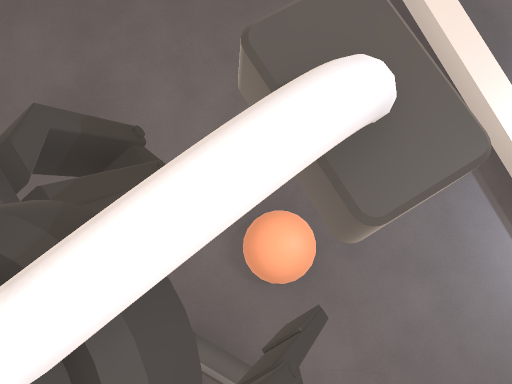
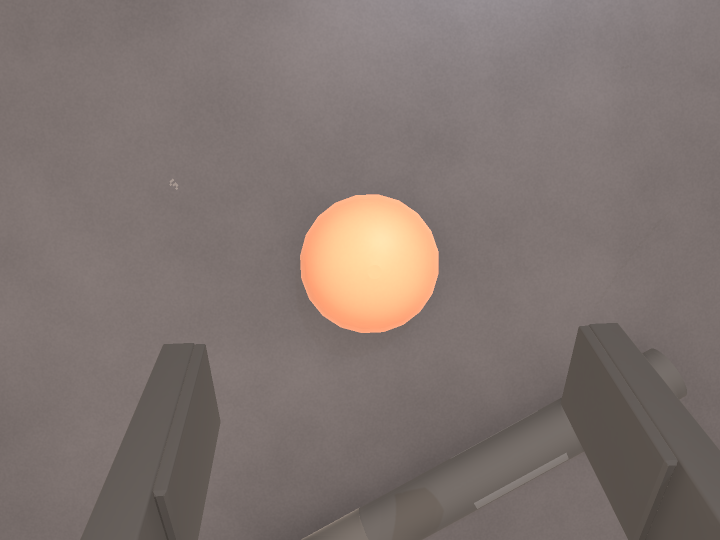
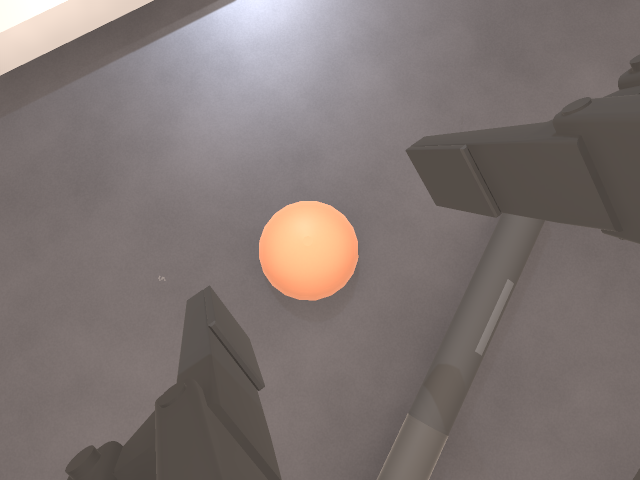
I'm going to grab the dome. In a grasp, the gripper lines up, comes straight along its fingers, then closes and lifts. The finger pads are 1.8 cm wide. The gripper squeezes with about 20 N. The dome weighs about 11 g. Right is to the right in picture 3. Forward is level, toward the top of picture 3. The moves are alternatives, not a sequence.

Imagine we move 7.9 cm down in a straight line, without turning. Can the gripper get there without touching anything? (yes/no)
no

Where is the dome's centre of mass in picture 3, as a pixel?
[308, 247]

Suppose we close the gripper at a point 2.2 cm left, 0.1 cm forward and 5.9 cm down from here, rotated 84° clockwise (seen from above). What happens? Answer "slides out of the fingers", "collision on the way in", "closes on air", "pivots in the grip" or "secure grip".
slides out of the fingers

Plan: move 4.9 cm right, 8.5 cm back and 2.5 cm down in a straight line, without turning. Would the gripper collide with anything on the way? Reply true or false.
false
